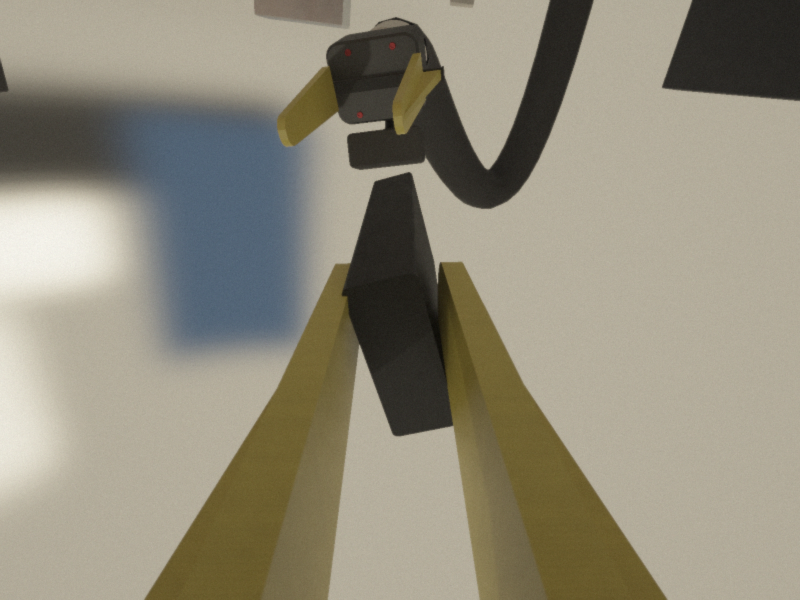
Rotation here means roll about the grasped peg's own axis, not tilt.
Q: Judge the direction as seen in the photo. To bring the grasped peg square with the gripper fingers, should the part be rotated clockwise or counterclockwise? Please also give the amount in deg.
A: clockwise, 14°
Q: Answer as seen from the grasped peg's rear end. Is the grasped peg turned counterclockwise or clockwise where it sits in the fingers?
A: counterclockwise
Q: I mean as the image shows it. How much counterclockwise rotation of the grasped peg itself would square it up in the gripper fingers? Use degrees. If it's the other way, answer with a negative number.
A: -14
